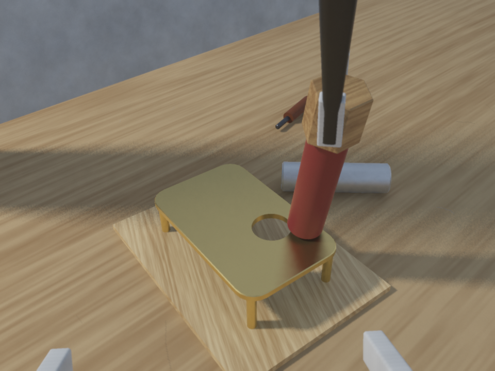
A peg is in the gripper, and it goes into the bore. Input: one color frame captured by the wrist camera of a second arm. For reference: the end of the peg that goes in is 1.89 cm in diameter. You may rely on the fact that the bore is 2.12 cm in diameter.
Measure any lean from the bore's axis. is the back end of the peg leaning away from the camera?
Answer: no
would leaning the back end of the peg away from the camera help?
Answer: yes
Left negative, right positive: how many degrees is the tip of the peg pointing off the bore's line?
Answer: -6.8°
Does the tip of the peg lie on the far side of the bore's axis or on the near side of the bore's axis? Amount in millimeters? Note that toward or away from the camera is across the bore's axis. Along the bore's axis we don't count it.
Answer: 0.8 mm to the near side
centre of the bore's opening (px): (271,226)
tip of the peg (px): (305,224)
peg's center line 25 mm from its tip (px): (313,192)
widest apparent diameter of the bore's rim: 40 px
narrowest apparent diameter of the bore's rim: 27 px
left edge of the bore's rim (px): (251,225)
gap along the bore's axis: 3.3 mm
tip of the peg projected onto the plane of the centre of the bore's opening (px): (304,229)
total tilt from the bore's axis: 11.1°
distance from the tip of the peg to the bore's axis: 17.6 mm
